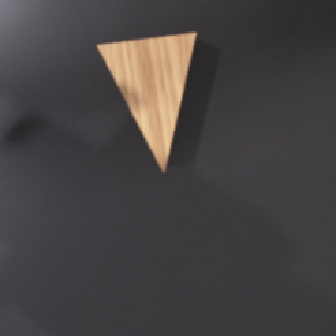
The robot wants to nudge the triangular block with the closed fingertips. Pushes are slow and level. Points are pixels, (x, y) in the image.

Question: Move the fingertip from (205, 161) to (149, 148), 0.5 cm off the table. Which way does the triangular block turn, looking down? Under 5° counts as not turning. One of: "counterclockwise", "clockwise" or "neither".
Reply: clockwise
